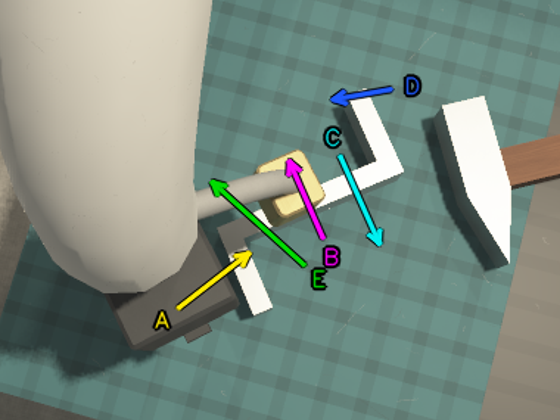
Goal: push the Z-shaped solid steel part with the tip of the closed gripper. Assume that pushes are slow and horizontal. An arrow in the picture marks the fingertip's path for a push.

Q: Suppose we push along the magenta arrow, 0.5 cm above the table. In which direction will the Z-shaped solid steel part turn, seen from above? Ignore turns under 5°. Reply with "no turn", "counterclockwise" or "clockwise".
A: no turn
